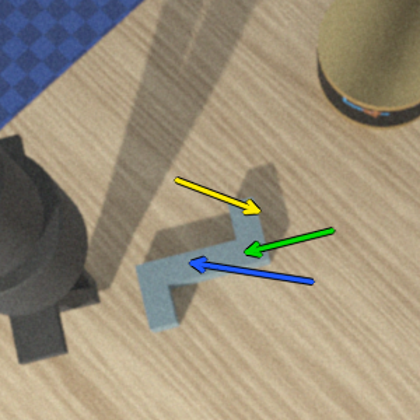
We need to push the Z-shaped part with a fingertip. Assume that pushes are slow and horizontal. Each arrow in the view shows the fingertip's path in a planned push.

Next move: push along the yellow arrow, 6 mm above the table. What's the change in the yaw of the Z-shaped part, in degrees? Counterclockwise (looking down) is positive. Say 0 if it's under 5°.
-16

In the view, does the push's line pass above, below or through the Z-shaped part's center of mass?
Above it

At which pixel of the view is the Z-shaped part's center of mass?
[203, 264]

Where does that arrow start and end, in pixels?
From [177, 180] to [257, 210]
